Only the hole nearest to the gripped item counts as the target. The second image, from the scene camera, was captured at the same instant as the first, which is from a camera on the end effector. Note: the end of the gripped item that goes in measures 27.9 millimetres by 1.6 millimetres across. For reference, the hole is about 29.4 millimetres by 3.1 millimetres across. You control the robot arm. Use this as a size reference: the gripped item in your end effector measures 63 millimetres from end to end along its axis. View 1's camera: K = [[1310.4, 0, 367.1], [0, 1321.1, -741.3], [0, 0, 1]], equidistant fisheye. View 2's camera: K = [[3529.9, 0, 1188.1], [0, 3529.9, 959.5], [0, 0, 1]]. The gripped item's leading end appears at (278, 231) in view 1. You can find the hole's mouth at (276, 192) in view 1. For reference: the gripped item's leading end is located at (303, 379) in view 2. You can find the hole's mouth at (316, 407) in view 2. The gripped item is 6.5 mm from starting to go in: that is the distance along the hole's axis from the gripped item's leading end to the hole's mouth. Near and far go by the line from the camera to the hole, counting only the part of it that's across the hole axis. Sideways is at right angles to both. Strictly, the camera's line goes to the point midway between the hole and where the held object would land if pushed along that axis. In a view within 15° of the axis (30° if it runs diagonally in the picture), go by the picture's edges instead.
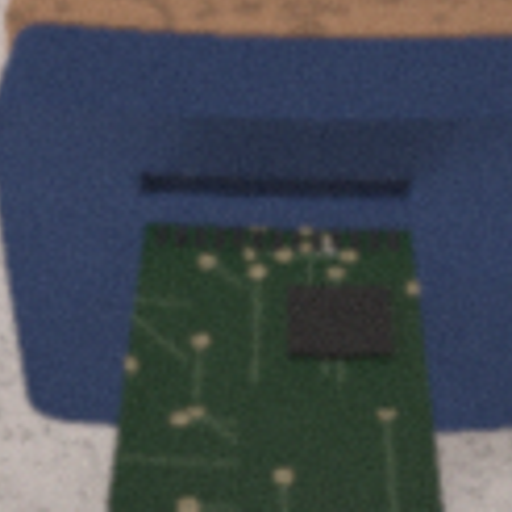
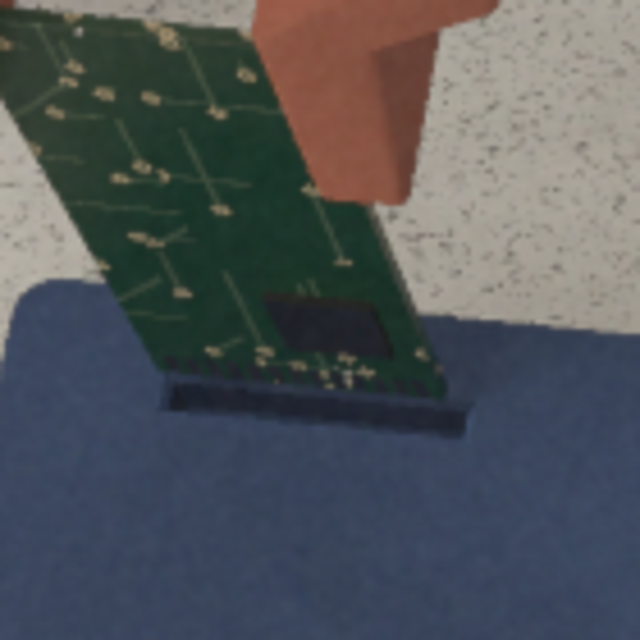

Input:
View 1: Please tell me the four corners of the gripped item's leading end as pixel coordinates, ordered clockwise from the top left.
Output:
(145, 220), (410, 226), (410, 236), (146, 230)
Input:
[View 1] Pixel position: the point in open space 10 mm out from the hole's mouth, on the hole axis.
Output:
(276, 252)
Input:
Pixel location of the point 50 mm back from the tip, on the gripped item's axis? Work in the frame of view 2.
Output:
(169, 108)
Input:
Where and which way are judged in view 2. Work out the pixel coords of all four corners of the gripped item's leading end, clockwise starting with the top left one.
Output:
(162, 357), (448, 386), (445, 401), (158, 372)
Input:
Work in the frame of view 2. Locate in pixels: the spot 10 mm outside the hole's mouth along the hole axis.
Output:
(293, 361)
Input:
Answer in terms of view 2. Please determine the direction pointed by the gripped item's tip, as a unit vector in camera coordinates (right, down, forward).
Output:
[-0.02, 0.29, 0.96]
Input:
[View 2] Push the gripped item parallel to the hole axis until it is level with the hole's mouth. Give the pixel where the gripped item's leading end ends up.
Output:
(318, 408)
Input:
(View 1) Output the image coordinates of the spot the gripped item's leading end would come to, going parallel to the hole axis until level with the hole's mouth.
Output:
(278, 193)
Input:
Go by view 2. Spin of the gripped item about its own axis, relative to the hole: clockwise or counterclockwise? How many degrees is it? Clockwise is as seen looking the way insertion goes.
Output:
0°
